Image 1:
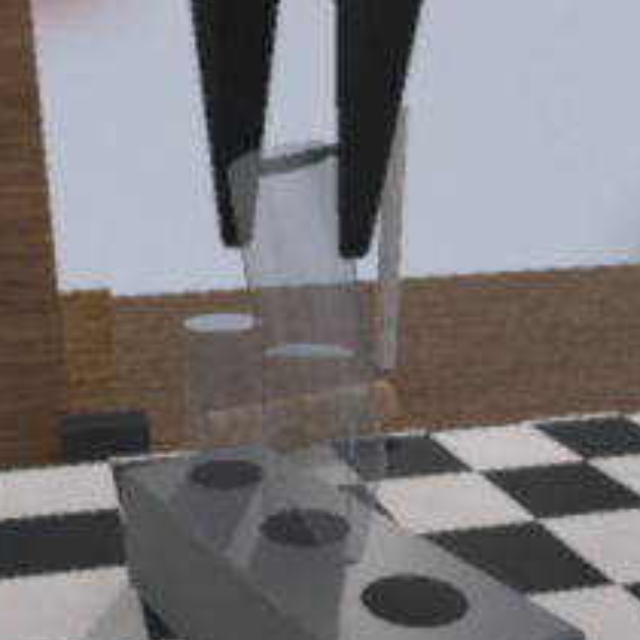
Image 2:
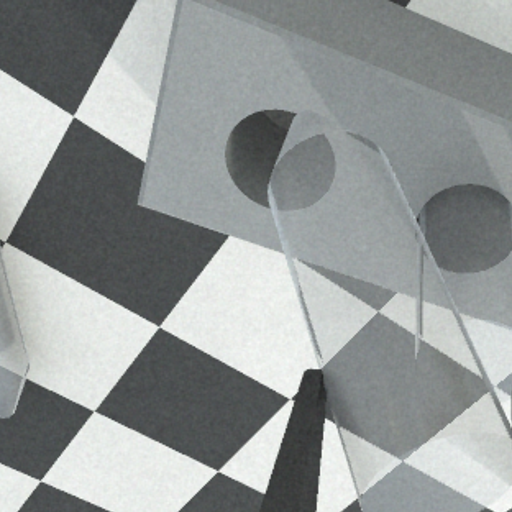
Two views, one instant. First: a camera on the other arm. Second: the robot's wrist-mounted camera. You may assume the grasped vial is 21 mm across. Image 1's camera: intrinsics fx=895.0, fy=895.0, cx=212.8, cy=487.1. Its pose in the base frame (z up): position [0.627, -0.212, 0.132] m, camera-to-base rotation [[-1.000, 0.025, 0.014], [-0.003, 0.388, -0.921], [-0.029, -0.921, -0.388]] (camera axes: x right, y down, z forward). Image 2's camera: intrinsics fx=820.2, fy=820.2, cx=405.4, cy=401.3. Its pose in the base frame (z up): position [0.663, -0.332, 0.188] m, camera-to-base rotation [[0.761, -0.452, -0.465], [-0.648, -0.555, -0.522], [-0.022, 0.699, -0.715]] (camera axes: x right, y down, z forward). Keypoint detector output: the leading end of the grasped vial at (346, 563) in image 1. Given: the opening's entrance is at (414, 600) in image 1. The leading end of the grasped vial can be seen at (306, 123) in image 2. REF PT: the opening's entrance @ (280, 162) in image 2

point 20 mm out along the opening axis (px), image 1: (419, 512)
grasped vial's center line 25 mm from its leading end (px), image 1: (326, 438)
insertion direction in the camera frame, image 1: [0.03, 0.92, 0.39]
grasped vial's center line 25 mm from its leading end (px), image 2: (339, 211)
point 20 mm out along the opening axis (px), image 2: (266, 215)
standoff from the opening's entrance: 12.0 mm
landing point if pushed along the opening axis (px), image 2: (313, 94)
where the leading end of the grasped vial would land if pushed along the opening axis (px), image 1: (345, 615)
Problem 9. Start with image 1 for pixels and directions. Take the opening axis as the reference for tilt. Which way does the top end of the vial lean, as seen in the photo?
Left
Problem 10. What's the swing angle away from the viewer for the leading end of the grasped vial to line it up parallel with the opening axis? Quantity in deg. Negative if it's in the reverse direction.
16
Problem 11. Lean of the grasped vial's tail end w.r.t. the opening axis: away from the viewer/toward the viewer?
away
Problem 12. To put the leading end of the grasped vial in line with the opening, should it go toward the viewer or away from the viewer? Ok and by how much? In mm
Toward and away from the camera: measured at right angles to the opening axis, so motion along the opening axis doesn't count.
8.5 mm away
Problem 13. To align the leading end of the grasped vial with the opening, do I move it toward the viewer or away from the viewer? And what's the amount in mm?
8.5 mm away
